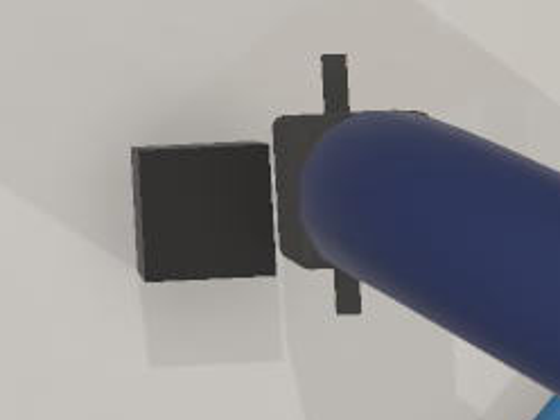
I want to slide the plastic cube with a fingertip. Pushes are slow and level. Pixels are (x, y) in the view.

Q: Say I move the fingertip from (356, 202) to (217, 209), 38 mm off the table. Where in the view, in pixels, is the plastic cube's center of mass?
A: (201, 209)

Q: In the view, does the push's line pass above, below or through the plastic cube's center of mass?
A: Through it

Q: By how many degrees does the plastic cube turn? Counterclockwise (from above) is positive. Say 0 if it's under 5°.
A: 0
